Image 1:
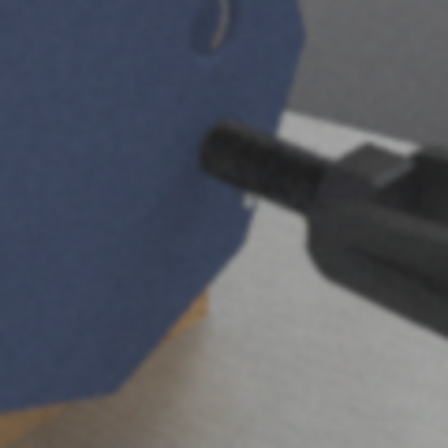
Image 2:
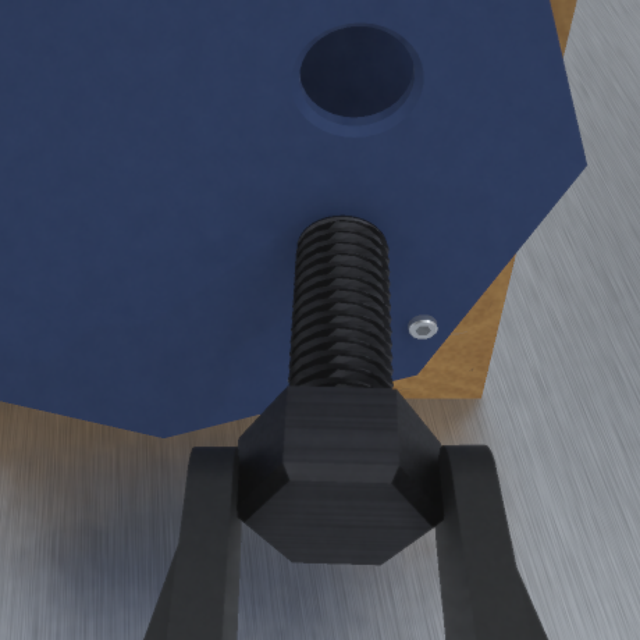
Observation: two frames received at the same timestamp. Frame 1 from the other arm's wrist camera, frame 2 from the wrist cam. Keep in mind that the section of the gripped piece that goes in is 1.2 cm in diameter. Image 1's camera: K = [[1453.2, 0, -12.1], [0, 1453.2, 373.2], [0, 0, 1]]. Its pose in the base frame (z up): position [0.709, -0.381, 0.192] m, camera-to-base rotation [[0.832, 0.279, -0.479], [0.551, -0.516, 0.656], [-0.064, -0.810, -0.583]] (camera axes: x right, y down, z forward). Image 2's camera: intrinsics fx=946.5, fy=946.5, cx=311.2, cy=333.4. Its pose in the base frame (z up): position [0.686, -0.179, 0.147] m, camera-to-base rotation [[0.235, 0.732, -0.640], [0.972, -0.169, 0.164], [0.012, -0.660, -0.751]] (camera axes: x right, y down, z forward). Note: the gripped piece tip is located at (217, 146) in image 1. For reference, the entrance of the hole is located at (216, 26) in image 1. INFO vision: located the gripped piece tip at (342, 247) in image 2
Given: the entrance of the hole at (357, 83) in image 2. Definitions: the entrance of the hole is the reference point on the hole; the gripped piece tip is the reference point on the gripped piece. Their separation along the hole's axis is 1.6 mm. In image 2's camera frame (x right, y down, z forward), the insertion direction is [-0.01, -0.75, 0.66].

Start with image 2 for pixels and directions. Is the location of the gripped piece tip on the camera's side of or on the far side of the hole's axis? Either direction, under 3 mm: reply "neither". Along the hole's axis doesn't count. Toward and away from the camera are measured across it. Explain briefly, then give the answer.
Image 2: tip at (342, 247), hole at (357, 83)
Image 1: tip at (217, 146), hole at (216, 26)
Let g be the gap along the axis, d the offset away from image 2's camera, and s the offset to the right in image 2
s ≈ -2.8 mm
In image 2 it looks 19.9 mm out along the axis: 0.56 g + 0.83 d + 0.02 s = 19.9
In image 1 it looks 7.2 mm out along the axis: 0.82 g + 0.31 d + 0.48 s = 7.2
Solving: g = 1.8 mm, d = 22.8 mm
So: Far side

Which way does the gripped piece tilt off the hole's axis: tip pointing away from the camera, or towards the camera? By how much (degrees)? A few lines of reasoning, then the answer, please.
If it were straight, the gripped piece would be seen about 44° from end-on
It's seen about 44° from end-on
Its tail end leans 44 - 44 = 0°
So: 0°
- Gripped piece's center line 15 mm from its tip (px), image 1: (279, 172)
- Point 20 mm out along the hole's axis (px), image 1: (307, 54)
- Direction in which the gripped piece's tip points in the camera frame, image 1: [-0.66, -0.41, 0.63]
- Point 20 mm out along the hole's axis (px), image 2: (365, 203)
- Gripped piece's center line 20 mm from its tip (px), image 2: (340, 370)
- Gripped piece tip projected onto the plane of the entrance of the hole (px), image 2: (341, 238)
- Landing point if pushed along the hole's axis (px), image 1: (210, 143)

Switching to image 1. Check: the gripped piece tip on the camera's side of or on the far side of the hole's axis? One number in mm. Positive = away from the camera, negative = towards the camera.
11.1

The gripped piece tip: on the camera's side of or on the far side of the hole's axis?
Far side

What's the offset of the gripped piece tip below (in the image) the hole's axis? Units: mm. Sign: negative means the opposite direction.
20.4

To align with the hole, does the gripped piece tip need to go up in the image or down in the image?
Up
